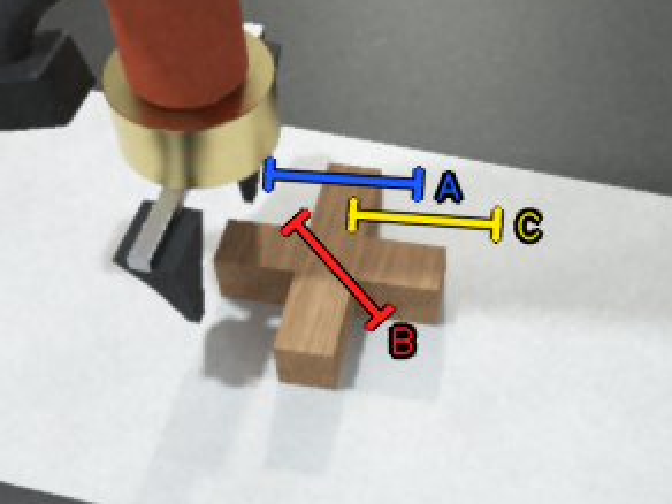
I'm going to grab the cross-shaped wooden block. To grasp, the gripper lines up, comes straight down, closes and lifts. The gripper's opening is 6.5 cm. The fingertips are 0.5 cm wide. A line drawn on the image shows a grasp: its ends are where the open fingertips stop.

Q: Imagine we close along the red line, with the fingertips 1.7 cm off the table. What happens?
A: It's held firmly, and lifts cleanly.
